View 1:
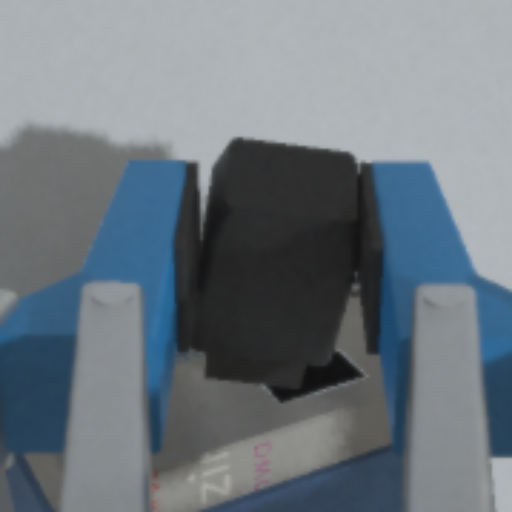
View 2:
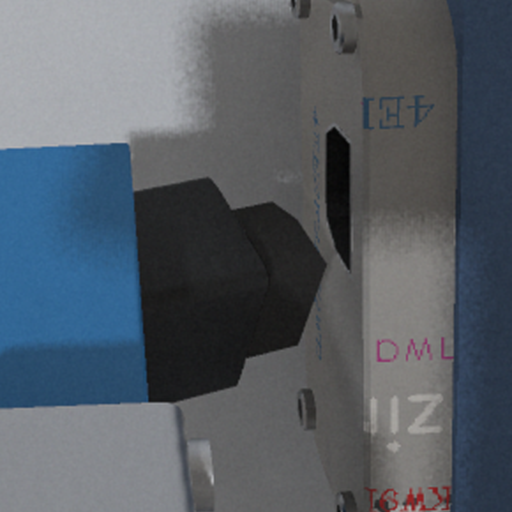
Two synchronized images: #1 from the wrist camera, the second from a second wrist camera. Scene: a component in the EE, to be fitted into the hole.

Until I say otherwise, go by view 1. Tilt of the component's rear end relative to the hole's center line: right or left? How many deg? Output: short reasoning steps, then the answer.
Tip at (253, 352)
30 mm back along its center line: (282, 221)
If it were straight, that would be at (253, 180)
The difference has a component of 30.7 px right
At about 6.97 px/mm, that's 30.7 / 6.97 = 4.4 mm
Its rear end leans asin(4.4 / 30) = 8° that way, so its tip points left
=> right, 8°
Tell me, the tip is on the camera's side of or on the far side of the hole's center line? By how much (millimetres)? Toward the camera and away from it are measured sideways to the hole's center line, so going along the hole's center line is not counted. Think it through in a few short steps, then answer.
View 1: tip at (253, 352), hole at (303, 369)
View 2: tip at (288, 266), hole at (337, 192)
Let g be the gap along the axis, d the offset away from view 1's camera, and s the offset to the right in view 1
s ≈ -8.0 mm
In view 1 it looks 2.4 mm out along the axis: 0.83 g + 0.56 d + 0.01 s = 2.4
In view 2 it looks 8.7 mm across the axis (down is positive): -0.74 d - 0.67 s = 8.7
Solving: g = 6.0 mm, d = -4.5 mm
=> camera's side, 4.5 mm
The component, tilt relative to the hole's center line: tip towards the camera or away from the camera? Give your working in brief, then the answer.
If it were straight, the component would be seen about 57° from end-on
It's seen about 38° from end-on
Its rear end leans 57 - 38 = 19° towards the camera, so its tip points away from the camera
=> away
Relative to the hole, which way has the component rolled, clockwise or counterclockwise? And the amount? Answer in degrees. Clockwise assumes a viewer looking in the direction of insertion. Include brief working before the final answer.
Across its tip, its midline runs from (207, 347) to (300, 358)
Matched to the hole, that would run from (211, 366) to (294, 339)
So it's rolled about 29° clockwise
=> clockwise, 29°
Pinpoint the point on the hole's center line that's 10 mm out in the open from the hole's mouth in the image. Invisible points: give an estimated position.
(304, 316)
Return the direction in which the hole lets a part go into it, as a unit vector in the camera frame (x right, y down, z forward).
[0.00, 0.91, 0.42]
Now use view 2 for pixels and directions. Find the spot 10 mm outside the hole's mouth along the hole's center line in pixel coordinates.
(253, 196)
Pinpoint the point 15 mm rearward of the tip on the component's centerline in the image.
(175, 292)
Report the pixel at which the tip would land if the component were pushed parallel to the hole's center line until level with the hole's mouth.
(338, 264)
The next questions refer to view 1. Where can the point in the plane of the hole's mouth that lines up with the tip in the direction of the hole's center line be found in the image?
(253, 384)
